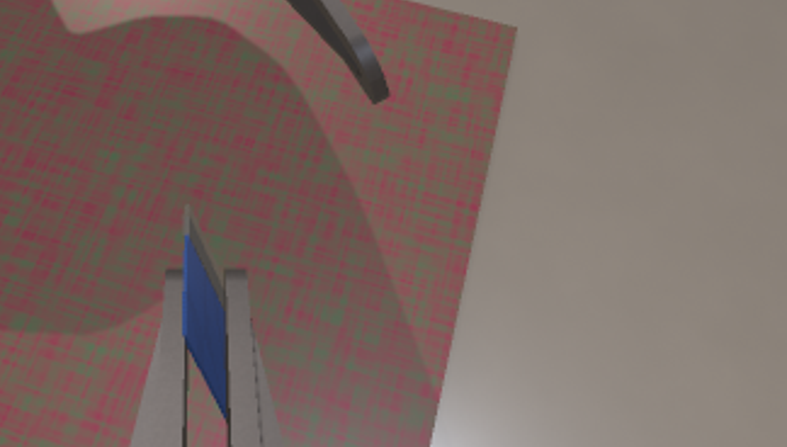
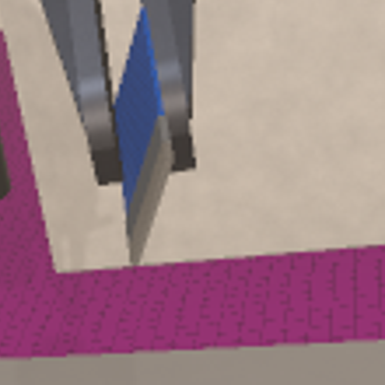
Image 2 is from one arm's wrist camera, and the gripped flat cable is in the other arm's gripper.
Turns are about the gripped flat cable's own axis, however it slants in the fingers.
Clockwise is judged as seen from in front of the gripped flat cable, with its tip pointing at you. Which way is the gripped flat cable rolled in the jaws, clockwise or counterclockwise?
clockwise
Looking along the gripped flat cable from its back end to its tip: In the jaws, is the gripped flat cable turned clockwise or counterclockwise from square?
counterclockwise
